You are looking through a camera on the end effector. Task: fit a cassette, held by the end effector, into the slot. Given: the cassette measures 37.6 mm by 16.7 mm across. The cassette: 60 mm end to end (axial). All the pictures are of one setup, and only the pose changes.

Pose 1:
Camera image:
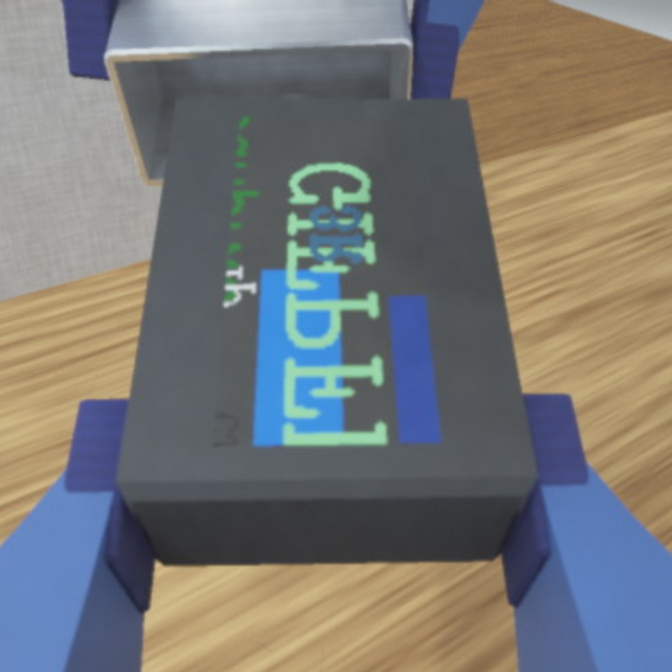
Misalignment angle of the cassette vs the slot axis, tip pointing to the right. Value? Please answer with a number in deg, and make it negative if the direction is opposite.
0.0
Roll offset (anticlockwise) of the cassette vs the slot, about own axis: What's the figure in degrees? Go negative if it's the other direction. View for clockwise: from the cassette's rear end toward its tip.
-1.9
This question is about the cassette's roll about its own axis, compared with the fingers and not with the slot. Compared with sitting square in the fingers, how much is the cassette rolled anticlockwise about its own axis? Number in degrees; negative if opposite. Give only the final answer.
0.0
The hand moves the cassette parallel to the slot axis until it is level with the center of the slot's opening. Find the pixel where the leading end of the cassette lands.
(322, 125)

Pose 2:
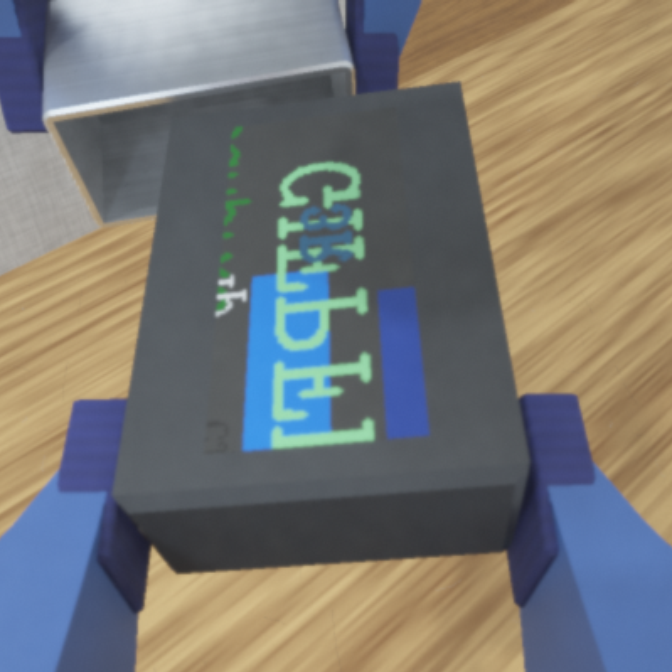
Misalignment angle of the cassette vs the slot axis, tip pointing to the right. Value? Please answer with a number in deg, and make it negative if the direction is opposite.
7.1
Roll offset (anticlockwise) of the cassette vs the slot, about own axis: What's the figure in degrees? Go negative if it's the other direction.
2.2
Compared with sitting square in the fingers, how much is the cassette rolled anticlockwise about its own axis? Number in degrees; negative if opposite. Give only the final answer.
7.1
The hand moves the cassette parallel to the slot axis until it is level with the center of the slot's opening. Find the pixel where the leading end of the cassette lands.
(319, 137)

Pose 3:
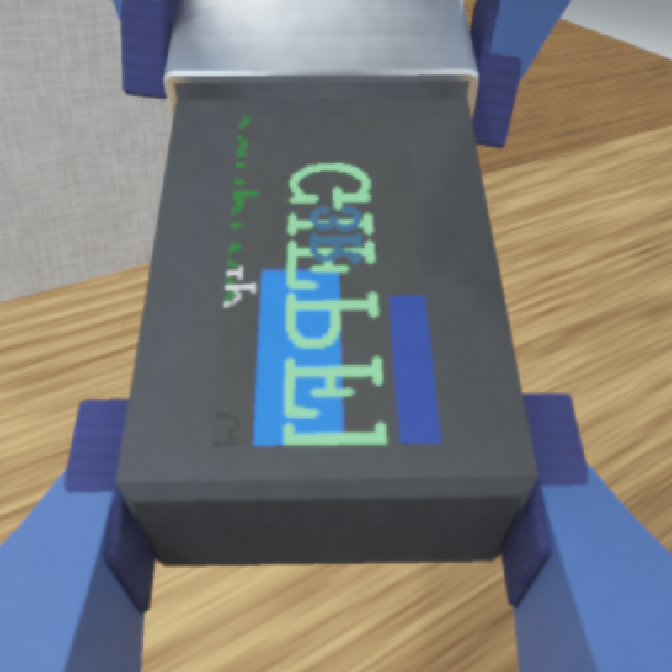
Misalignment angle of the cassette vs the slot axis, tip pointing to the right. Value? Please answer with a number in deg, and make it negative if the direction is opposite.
0.0
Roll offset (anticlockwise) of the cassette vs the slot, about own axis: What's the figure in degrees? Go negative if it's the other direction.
0.0
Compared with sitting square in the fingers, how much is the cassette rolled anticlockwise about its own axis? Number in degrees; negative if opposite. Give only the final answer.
0.0
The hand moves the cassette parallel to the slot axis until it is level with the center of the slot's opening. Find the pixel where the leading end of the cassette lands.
(322, 145)

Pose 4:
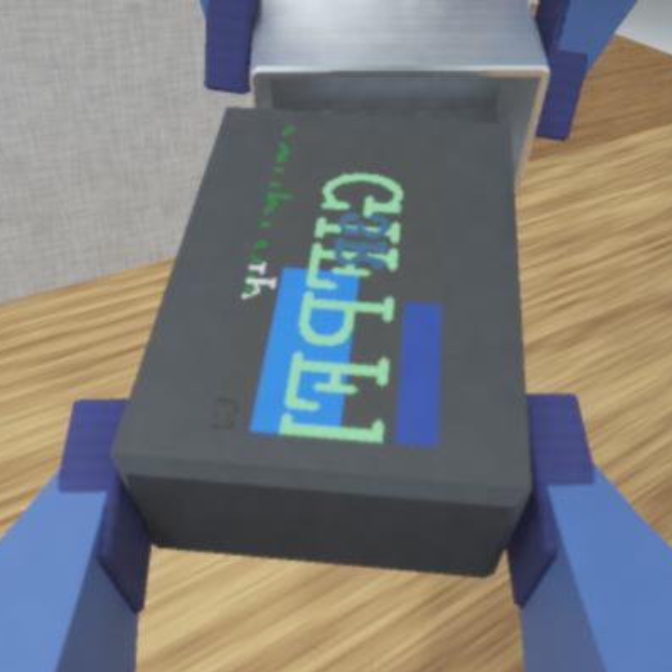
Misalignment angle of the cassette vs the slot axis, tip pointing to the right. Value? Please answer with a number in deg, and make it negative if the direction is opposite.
6.3
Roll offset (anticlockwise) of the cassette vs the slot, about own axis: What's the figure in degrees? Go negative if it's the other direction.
0.0
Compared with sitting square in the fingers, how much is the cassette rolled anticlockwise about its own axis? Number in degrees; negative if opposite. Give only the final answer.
-0.2
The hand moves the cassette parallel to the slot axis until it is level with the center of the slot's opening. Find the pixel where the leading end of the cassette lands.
(363, 139)

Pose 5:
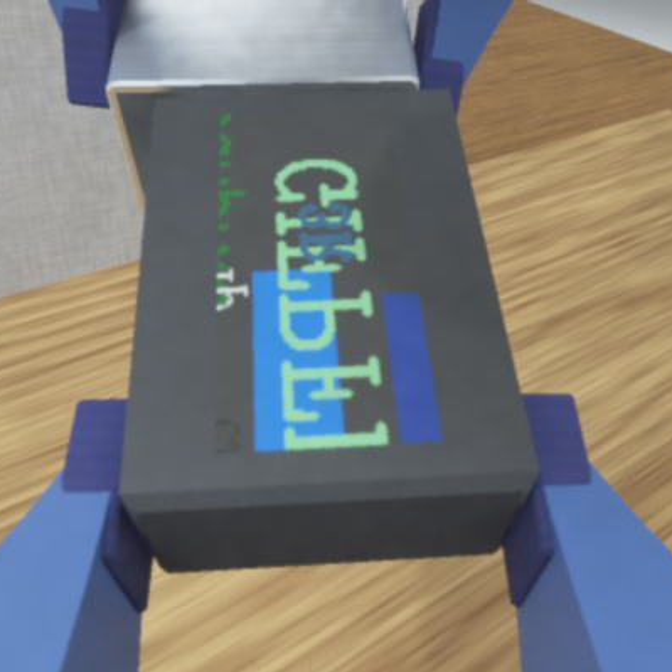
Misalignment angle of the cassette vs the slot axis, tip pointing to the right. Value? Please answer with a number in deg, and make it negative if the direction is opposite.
-1.5
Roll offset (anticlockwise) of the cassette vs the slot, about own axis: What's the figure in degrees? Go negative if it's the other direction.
0.0
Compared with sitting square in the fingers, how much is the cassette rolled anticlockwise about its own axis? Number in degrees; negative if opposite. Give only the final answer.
0.0
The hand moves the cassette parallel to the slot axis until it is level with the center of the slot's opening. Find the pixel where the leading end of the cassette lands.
(304, 139)

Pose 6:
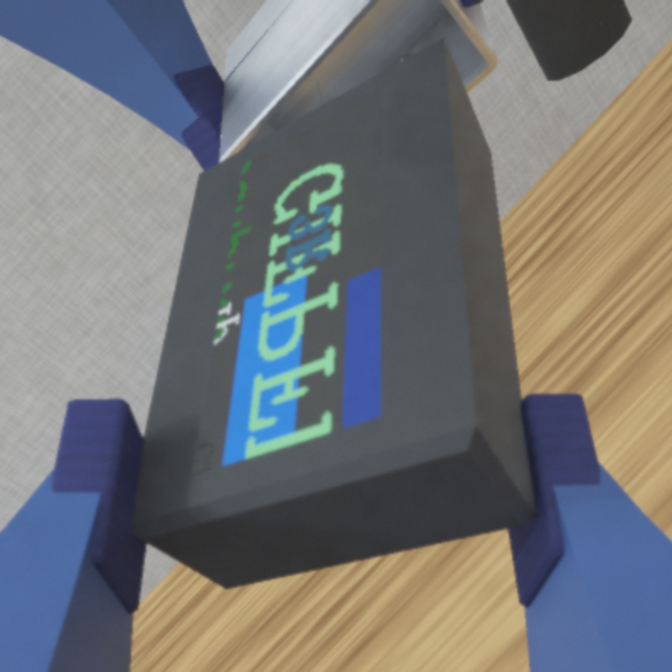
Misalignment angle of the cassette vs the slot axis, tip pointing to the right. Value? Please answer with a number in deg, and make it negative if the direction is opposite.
4.6
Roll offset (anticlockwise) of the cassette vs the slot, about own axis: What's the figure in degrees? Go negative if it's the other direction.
-14.5
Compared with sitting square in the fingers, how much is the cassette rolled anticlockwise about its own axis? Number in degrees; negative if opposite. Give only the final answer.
30.1
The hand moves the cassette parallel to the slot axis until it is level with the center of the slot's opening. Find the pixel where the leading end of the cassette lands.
(337, 105)

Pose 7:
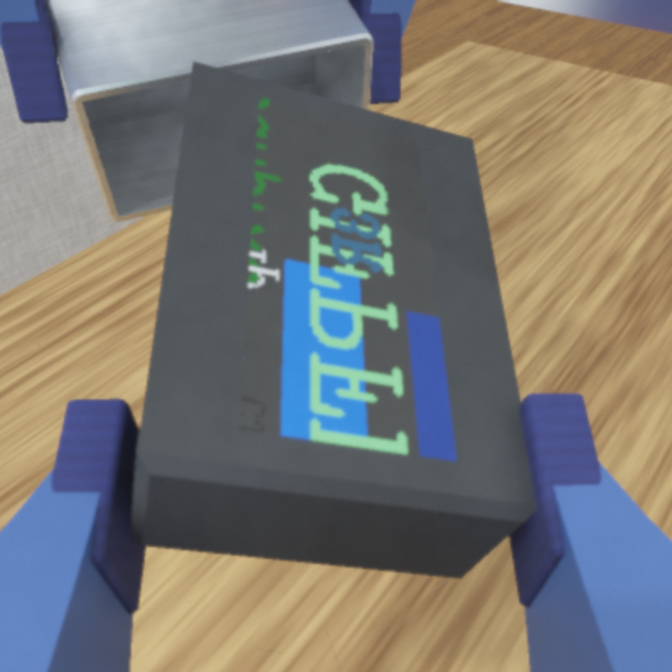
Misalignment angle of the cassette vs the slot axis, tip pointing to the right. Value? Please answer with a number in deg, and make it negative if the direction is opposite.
16.9
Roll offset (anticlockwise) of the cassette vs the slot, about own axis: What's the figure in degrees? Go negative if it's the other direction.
-16.0
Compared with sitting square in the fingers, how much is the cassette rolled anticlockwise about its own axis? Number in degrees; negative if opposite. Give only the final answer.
-16.0
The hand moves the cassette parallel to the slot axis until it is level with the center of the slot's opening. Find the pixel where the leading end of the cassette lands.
(304, 119)
